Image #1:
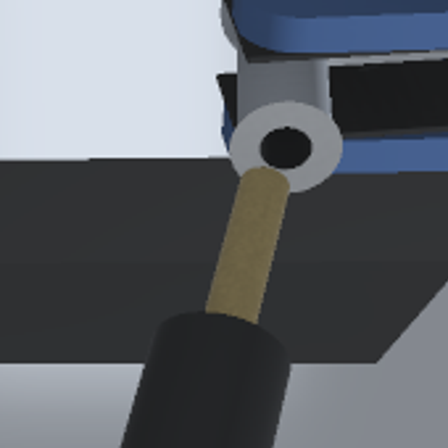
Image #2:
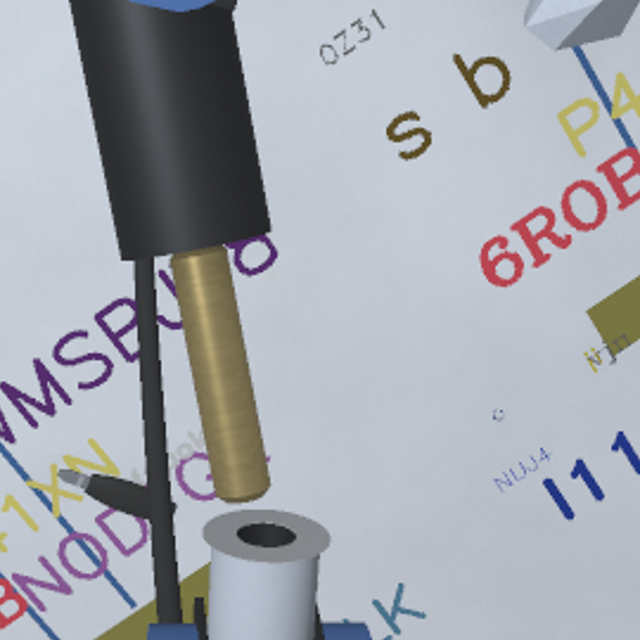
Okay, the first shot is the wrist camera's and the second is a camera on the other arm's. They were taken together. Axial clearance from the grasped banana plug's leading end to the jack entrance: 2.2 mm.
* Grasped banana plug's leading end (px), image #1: (266, 178)
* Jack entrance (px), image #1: (285, 148)
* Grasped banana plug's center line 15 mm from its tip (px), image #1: (228, 324)
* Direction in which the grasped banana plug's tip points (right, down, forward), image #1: [0.28, -0.78, 0.56]
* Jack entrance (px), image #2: (266, 535)
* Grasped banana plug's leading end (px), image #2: (244, 498)
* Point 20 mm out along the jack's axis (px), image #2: (283, 256)
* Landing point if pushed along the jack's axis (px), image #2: (243, 526)
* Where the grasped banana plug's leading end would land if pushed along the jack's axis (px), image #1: (266, 162)
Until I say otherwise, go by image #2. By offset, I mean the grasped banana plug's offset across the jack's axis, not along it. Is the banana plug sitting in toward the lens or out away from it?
out
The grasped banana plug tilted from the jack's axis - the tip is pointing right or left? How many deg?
Right, 14 degrees
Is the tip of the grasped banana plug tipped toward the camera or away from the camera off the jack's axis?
Toward
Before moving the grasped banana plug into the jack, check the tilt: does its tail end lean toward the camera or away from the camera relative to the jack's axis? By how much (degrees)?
Away, 9 degrees
